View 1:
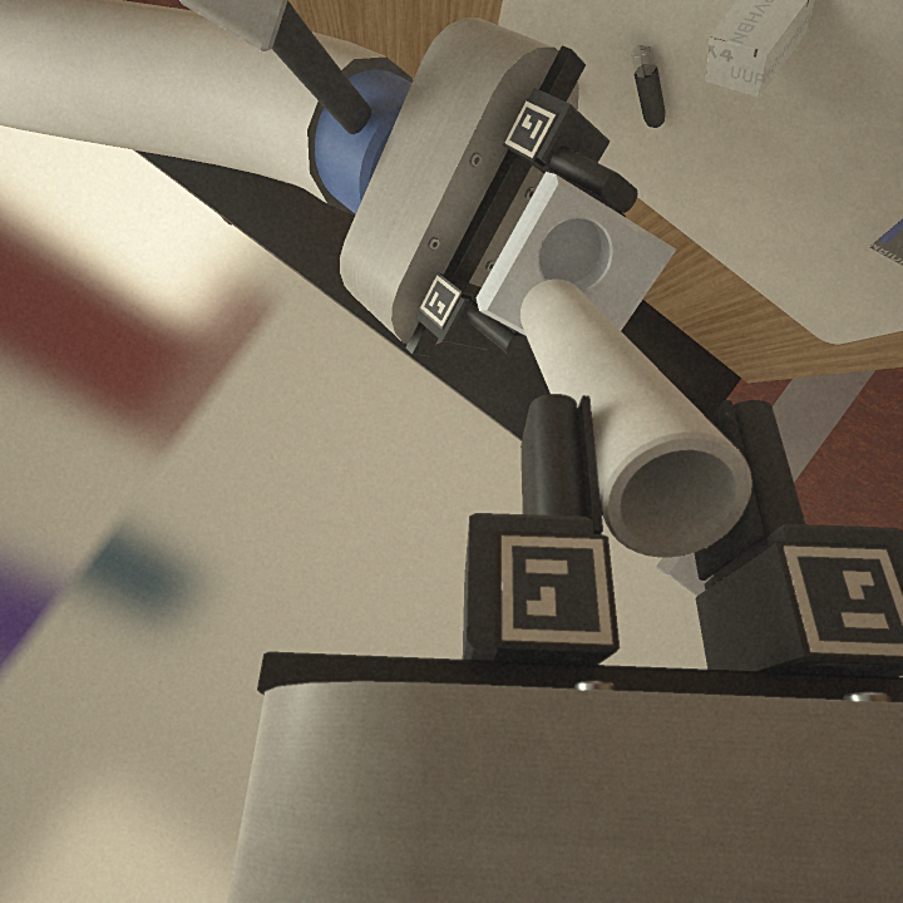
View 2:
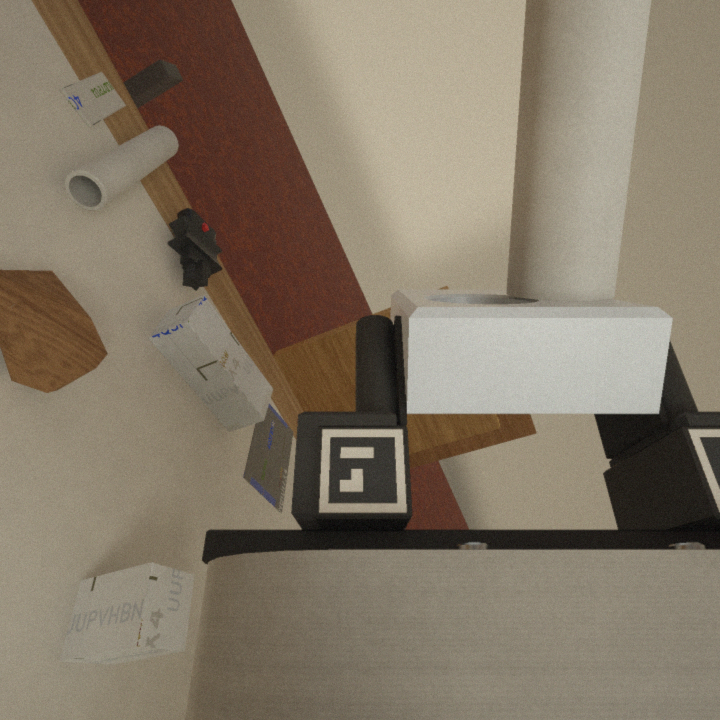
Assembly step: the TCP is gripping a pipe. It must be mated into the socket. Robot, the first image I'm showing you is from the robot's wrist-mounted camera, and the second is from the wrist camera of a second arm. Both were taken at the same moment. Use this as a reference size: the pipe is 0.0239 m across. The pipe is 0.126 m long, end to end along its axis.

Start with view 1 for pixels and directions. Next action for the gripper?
Shift the pipe 5.9 mm to the right and 19.5 mm toward the top of the picture. Then slide it straight in.
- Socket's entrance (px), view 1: (575, 256)
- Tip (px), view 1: (553, 313)
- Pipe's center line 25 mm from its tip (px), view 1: (565, 331)
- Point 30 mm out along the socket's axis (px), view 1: (596, 274)
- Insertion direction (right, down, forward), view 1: [-0.02, -0.47, 0.88]
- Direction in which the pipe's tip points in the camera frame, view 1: [0.00, -0.44, 0.90]
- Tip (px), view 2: (558, 294)
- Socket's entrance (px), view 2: (479, 298)
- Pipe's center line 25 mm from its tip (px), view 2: (568, 184)
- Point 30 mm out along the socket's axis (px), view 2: (487, 161)
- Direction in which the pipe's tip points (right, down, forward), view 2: [0.01, 0.97, 0.24]
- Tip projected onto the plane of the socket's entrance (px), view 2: (557, 297)
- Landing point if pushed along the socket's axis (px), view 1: (553, 312)
